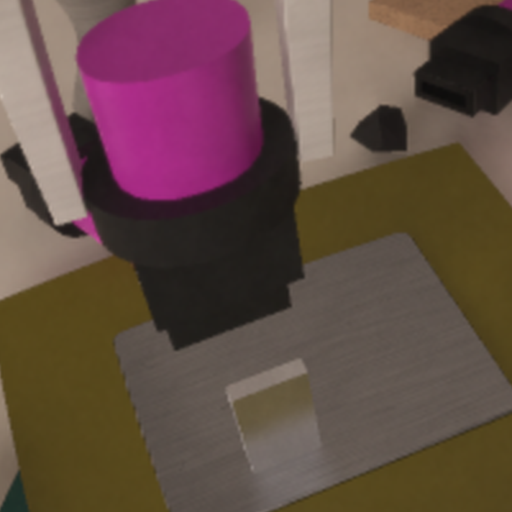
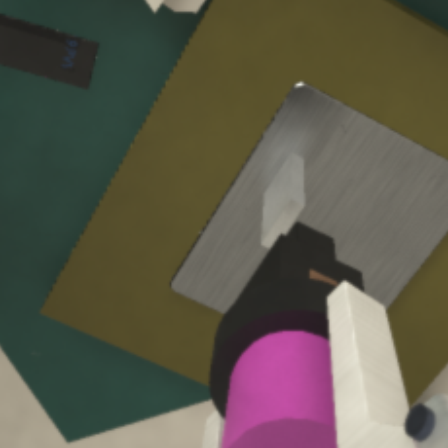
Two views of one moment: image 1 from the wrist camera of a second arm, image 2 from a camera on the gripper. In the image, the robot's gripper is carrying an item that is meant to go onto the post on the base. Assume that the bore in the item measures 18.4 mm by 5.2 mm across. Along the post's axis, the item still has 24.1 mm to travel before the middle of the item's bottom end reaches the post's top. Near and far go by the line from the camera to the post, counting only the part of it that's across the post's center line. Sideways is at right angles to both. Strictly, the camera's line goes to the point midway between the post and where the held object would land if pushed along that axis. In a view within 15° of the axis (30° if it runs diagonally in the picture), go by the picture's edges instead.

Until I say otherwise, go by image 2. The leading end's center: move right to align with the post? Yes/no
No

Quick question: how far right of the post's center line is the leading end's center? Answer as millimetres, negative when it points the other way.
3

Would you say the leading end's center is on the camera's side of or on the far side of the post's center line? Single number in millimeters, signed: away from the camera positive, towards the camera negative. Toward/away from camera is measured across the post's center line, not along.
-4

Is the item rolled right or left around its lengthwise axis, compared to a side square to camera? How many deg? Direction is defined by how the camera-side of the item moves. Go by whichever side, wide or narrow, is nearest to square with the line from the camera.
Right, 29.8 degrees

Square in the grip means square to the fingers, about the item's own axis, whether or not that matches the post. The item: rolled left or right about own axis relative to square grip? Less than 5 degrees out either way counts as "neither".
Left

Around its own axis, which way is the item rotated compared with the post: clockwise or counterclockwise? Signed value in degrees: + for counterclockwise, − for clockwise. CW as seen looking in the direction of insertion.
0.4

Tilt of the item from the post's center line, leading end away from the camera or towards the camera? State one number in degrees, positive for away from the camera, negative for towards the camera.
0.0

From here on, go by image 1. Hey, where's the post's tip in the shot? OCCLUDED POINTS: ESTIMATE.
[266, 379]

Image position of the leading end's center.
[225, 310]

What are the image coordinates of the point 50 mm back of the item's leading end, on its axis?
[175, 100]

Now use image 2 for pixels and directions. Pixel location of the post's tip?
[282, 225]

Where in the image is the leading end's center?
[291, 264]

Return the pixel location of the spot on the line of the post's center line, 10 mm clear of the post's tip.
[282, 245]

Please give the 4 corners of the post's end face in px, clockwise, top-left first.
[291, 199], [304, 205], [274, 250], [260, 244]

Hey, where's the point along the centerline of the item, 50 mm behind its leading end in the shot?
[291, 419]

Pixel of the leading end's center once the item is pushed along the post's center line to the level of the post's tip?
[291, 213]

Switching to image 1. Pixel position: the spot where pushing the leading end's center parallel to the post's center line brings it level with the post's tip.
[245, 386]

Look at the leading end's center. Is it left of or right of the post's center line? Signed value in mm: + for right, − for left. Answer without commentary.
-5

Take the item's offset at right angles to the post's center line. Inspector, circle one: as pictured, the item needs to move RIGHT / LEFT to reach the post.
Right
